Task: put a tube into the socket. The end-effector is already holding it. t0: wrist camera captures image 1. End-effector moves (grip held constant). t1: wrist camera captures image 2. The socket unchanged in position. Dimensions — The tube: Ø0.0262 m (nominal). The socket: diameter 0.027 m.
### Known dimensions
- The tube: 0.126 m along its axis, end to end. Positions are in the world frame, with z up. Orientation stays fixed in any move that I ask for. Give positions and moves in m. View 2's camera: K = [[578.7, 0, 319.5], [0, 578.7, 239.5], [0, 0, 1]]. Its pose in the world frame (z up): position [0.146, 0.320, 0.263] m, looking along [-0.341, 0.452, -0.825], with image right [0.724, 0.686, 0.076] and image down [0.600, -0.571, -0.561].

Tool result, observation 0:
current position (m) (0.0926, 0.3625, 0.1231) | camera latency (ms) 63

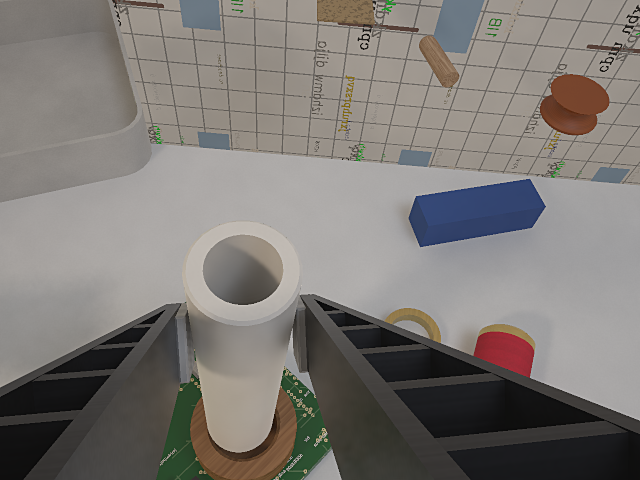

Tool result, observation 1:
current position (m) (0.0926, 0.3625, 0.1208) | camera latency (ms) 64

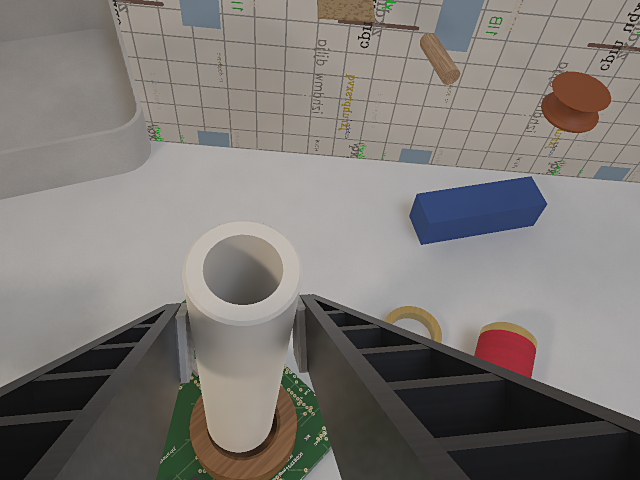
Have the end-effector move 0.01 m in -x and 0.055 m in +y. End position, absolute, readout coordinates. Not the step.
(0.0826, 0.4175, 0.1208)

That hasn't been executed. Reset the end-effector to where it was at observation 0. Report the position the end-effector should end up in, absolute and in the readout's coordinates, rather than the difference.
(0.0926, 0.3625, 0.1231)

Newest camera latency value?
64 ms

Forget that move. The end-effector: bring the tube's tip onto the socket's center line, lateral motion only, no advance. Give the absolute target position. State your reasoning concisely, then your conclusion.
Now at (0.0926, 0.3625, 0.1208)
Move by (0.0016, 0.0005, 0.0000)
x: 0.0926 + 0.0016 = 0.0942
y: 0.3625 + 0.0005 = 0.3630
z: 0.1208 + 0.0000 = 0.1208
Final answer: (0.0942, 0.3630, 0.1208)
